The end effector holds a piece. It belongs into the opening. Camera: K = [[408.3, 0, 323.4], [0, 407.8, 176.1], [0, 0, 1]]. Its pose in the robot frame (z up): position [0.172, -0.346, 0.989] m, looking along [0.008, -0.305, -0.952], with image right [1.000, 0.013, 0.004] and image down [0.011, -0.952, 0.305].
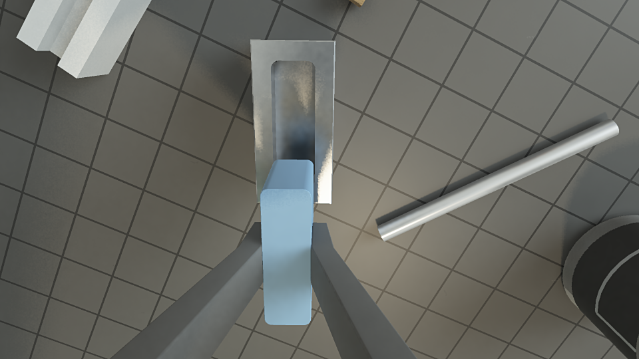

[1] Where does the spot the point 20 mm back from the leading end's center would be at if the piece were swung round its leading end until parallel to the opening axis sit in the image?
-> [289, 243]

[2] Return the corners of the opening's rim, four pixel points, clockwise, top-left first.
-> [270, 60], [315, 61], [314, 187], [273, 187]

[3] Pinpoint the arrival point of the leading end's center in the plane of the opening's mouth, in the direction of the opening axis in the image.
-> [294, 211]

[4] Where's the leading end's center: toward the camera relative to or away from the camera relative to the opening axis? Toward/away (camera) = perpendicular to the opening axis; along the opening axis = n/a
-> Away

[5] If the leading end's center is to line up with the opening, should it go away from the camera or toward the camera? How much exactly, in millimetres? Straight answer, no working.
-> 32 mm toward

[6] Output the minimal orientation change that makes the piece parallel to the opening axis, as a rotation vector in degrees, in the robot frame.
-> [0, 0, 0]

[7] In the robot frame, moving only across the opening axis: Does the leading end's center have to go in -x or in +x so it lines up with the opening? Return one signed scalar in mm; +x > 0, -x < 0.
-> 0

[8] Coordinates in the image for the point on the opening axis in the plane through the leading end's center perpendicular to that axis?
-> [292, 131]

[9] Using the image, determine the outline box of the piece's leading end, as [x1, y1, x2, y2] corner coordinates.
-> [272, 159, 313, 272]

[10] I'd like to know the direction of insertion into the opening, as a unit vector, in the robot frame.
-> [0.00, 0.00, -1.00]

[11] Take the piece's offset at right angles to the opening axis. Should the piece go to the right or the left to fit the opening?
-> It should go to the left.

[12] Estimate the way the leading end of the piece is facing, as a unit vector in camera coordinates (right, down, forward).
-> [0.00, -0.31, 0.95]

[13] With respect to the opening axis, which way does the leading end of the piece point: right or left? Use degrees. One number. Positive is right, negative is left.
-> 0

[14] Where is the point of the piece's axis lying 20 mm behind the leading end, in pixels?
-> [289, 243]

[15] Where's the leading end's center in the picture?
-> [293, 218]

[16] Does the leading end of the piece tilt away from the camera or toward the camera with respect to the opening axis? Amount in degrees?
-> 0°

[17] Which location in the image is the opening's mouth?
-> [293, 127]
